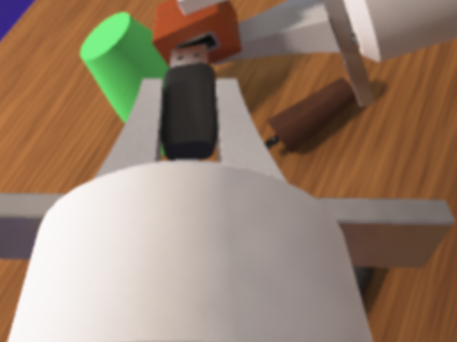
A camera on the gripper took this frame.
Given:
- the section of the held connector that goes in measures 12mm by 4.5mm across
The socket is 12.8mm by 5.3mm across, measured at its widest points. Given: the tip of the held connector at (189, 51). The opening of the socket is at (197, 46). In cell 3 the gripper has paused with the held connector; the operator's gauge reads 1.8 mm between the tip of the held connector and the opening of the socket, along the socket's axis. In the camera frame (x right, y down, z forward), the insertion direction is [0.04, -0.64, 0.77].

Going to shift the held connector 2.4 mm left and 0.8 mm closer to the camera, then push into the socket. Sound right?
Not yet. That move goes the wrong way. Twist the held connector 17 deg counterclockwise, as seen from its back end. Shift the held connector 2.4 mm right and 0.8 mm closer to the camera. Then slide it straight in.
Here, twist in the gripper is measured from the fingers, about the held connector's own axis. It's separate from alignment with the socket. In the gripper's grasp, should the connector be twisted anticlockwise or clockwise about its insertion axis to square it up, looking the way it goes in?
Clockwise
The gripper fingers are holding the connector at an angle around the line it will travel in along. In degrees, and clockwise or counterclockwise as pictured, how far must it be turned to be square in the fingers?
12 degrees, clockwise
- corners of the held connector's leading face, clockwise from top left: (171, 49), (206, 43), (208, 54), (174, 59)
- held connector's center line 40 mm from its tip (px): (189, 141)
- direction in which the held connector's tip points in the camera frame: [0.04, -0.64, 0.77]
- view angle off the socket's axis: 36 deg
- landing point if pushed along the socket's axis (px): (189, 48)
